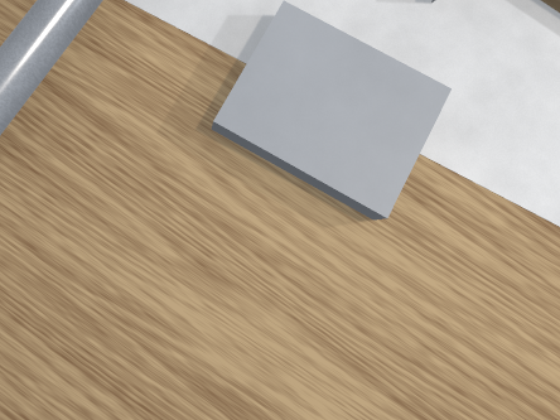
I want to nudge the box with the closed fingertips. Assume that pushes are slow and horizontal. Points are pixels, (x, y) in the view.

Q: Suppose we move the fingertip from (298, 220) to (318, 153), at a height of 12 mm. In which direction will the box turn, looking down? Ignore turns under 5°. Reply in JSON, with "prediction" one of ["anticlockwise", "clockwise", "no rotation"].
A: {"prediction": "no rotation"}
